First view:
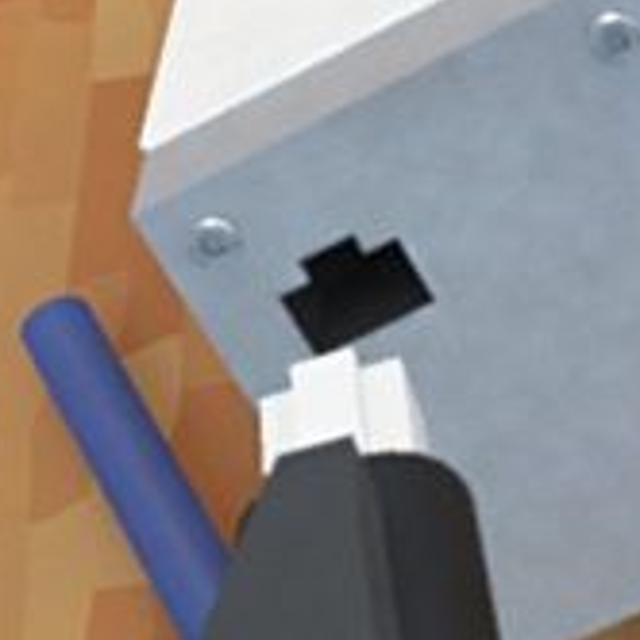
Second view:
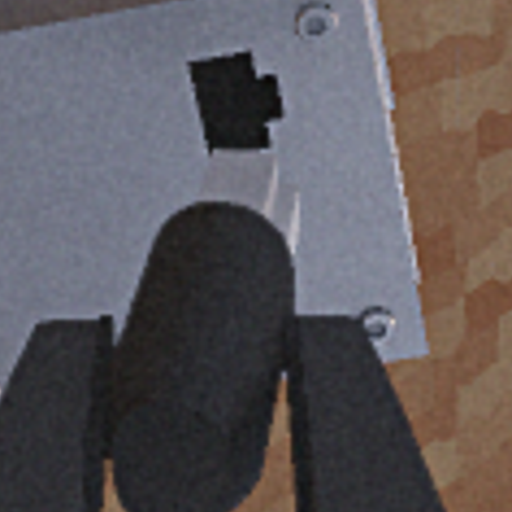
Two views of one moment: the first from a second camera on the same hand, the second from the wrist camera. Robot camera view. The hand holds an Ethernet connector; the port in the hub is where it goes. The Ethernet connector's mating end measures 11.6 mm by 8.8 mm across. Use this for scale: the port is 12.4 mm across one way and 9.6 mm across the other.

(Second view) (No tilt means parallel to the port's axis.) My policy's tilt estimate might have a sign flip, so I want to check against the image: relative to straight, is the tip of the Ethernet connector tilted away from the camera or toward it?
The tip is tilted toward the camera.
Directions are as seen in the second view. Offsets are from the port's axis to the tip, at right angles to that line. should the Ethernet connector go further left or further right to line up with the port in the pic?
further left
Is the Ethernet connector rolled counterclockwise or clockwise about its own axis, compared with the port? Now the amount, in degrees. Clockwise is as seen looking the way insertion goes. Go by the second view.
11 deg clockwise
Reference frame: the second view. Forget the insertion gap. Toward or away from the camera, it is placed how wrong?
Too much toward the camera
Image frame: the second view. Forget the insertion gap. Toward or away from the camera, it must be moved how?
Away from the camera
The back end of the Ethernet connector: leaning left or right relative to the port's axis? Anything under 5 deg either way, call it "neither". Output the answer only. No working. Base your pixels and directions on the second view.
left
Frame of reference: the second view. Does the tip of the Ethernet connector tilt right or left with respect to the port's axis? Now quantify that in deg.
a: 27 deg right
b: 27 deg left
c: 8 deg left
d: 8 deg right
d
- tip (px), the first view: x=342, y=408
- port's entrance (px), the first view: x=357, y=298
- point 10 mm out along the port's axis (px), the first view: x=357, y=348
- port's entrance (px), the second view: x=230, y=105
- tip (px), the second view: x=246, y=201
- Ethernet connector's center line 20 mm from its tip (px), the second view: x=215, y=313
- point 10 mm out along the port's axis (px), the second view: x=229, y=145
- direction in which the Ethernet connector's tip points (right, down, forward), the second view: [0.15, -0.39, 0.91]
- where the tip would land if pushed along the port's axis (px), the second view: x=245, y=99
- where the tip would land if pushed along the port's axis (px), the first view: x=343, y=283
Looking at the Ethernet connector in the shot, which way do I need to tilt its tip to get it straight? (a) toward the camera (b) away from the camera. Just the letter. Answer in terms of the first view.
b
